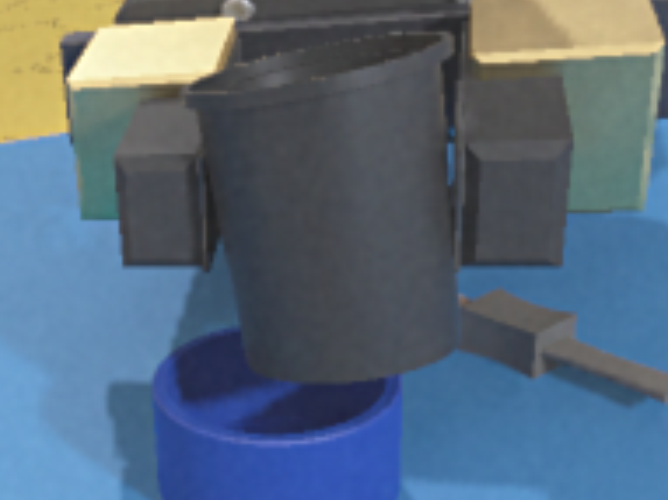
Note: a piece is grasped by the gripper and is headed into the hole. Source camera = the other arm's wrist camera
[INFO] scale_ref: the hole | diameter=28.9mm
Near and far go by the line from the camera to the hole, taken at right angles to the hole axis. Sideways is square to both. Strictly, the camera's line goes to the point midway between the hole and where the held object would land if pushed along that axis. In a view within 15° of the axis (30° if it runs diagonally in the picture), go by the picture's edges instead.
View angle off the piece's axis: 71°
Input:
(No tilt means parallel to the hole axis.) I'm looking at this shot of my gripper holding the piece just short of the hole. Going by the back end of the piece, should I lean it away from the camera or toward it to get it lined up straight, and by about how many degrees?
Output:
Toward the camera, 11°
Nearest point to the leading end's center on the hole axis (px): x=271, y=347
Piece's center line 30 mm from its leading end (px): x=320, y=132
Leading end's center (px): x=350, y=348
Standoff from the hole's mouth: 5.0 mm
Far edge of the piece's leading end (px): x=350, y=318
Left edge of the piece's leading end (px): x=247, y=360
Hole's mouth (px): x=272, y=378
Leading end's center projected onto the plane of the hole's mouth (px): x=350, y=379
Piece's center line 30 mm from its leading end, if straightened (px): x=352, y=141
